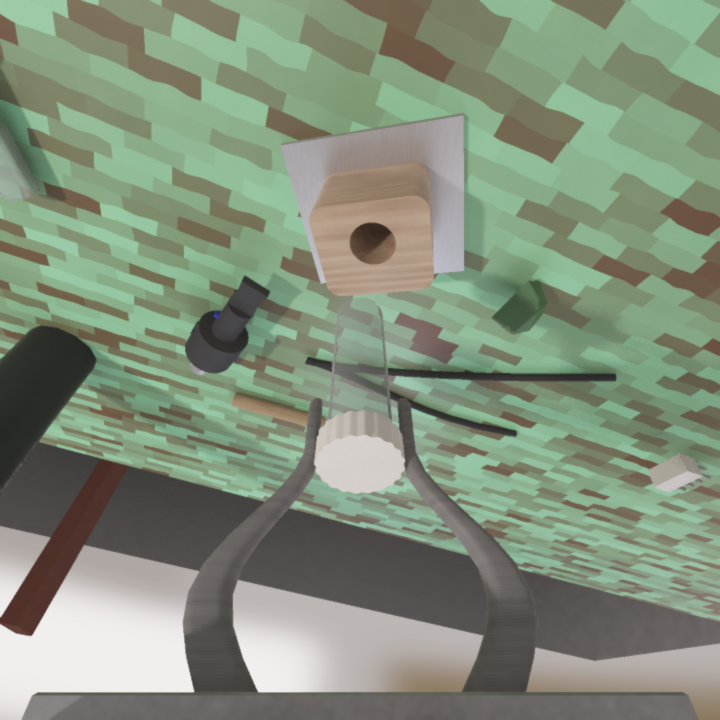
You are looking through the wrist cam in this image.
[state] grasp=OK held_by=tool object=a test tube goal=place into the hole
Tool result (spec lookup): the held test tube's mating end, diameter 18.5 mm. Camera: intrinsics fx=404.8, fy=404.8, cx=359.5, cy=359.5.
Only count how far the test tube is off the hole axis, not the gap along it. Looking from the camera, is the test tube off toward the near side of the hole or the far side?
Far side
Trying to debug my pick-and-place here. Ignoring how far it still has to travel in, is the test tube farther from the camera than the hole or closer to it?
Farther
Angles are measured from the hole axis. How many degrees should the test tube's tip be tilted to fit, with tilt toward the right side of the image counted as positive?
5°
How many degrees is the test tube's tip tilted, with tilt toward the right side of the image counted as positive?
-5°
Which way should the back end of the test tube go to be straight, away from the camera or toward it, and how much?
Away from the camera, 10 degrees.
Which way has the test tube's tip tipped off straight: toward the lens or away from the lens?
Away from the lens, by 10°.
